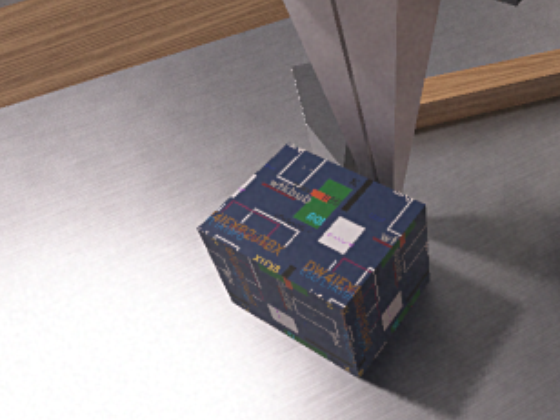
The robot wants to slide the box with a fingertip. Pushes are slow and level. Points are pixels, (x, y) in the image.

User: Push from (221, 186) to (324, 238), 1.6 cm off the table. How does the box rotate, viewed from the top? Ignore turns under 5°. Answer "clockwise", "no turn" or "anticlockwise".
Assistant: clockwise
